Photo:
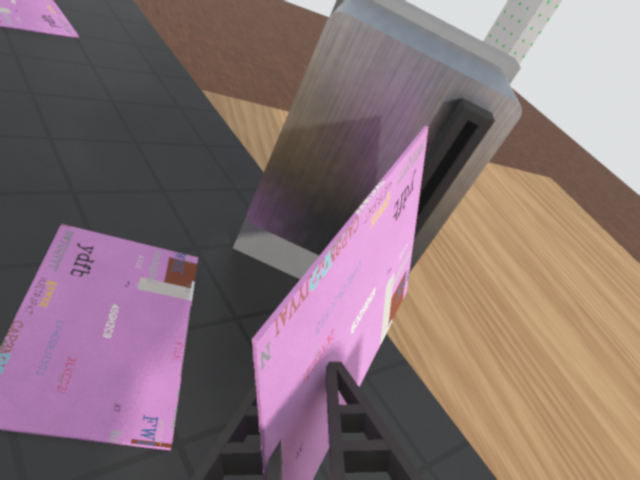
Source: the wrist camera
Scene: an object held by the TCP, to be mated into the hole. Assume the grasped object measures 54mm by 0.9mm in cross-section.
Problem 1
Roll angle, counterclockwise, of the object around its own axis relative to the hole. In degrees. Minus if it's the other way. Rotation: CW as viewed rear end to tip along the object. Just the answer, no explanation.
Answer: 23
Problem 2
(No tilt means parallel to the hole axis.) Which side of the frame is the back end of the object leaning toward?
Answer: Left
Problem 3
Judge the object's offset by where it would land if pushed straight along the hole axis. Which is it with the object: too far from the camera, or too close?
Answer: Too close to the camera, 0.9 mm.
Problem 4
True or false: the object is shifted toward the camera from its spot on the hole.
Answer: True
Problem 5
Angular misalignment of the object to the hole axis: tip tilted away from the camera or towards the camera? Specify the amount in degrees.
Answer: 1° away
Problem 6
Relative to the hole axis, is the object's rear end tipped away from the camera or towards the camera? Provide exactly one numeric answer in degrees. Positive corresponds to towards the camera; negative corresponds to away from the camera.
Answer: 1
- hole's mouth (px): (420, 203)
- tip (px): (415, 217)
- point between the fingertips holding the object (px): (305, 370)
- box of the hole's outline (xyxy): [372, 121, 478, 271]
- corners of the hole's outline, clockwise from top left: (467, 121), (478, 126), (381, 271), (372, 267)
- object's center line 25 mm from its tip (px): (387, 263)
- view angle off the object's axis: 32°
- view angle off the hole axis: 28°
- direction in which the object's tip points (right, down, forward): [0.42, -0.49, 0.77]
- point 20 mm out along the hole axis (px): (419, 239)
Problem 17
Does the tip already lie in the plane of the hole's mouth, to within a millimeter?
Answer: no
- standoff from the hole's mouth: 9.6 mm
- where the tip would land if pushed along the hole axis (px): (415, 201)
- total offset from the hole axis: 1.6 mm
